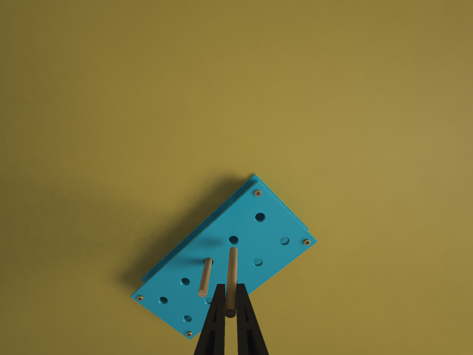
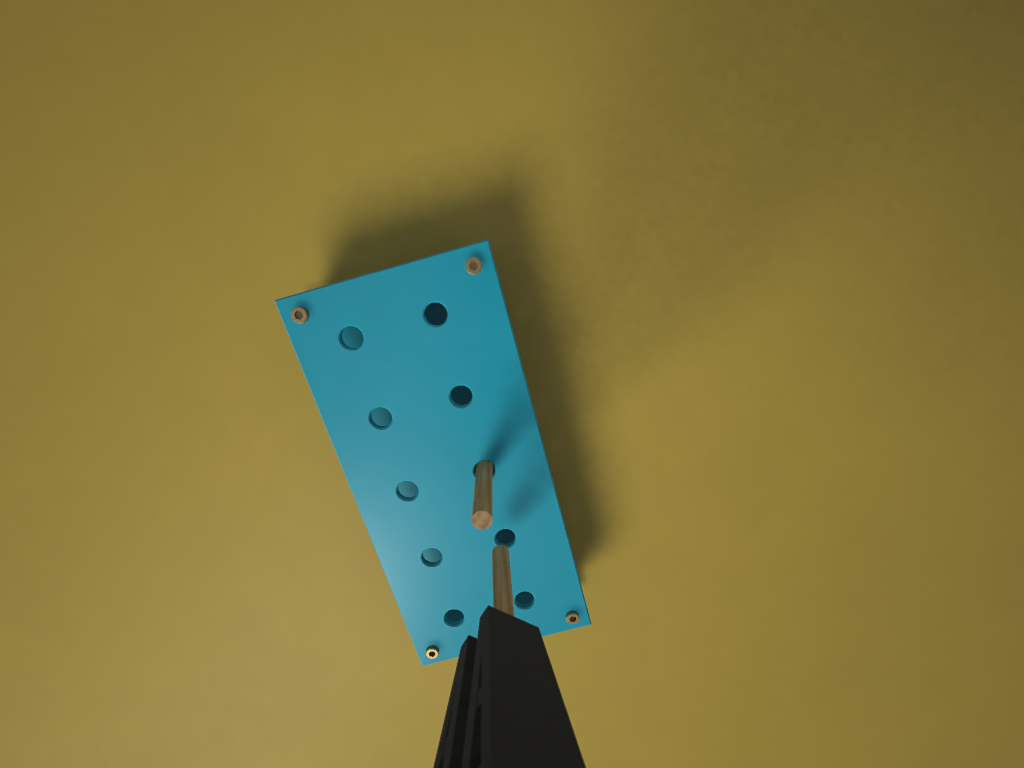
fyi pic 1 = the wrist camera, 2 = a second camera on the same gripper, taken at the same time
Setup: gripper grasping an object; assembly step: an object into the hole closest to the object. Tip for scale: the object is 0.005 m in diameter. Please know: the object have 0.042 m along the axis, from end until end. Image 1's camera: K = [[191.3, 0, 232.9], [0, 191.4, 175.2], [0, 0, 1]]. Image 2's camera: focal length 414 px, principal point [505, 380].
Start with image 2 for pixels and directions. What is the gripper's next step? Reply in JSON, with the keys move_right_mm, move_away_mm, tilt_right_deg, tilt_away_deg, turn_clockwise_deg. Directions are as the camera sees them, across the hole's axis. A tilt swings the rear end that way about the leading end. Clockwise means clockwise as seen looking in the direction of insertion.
{"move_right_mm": 1.7, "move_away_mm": 0.9, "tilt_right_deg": -1, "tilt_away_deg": 2, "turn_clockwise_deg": 0}
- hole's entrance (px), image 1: [233, 240]
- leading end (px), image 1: [233, 250]
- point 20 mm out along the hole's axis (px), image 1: [233, 261]
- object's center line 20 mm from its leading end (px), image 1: [232, 274]
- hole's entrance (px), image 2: [505, 538]
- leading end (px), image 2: [500, 552]
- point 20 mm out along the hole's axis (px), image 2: [507, 584]
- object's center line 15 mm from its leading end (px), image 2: [502, 588]
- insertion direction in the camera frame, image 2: [-0.03, -0.24, 0.97]
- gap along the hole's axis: 7.7 mm
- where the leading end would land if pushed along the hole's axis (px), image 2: [500, 536]
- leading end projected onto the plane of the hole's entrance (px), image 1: [233, 242]
